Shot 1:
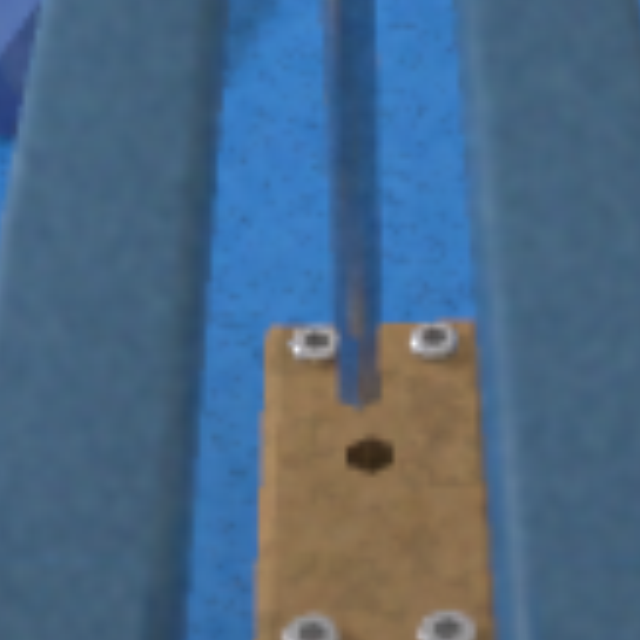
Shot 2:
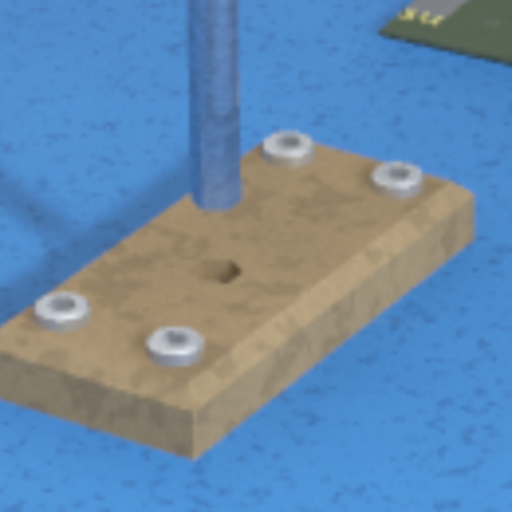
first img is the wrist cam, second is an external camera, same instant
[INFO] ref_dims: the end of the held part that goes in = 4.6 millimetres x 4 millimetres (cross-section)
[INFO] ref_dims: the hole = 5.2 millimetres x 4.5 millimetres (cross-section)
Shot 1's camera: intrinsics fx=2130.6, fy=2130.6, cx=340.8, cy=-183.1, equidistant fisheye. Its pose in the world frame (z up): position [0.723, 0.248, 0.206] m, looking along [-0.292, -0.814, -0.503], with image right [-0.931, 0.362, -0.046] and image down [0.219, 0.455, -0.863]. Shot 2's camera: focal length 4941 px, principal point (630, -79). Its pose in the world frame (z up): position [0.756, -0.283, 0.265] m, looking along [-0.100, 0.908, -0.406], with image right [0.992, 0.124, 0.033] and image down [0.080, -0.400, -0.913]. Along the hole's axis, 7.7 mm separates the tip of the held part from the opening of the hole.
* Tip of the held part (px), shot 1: (359, 394)
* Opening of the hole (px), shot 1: (370, 455)
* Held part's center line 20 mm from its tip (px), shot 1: (355, 240)
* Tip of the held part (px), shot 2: (216, 203)
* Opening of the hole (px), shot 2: (215, 270)
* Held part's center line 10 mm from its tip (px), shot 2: (214, 104)
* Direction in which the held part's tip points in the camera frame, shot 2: [-0.01, 0.92, 0.40]
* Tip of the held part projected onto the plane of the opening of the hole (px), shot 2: (216, 277)
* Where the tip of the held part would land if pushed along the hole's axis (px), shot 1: (362, 448)
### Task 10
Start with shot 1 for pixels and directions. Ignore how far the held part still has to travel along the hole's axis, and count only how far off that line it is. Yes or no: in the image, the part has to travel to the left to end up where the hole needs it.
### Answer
No
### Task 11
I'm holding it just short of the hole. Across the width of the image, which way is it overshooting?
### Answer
To the left.
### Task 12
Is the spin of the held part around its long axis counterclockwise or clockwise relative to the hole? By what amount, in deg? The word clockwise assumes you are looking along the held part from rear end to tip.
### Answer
Unclear from this view: probably between 13° clockwise and 15° counterclockwise. A closer look or another angle would help.
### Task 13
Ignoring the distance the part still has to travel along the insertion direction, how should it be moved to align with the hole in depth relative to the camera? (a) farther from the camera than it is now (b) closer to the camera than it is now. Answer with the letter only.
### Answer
b
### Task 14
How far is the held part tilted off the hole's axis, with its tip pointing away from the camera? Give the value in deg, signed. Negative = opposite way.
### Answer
0
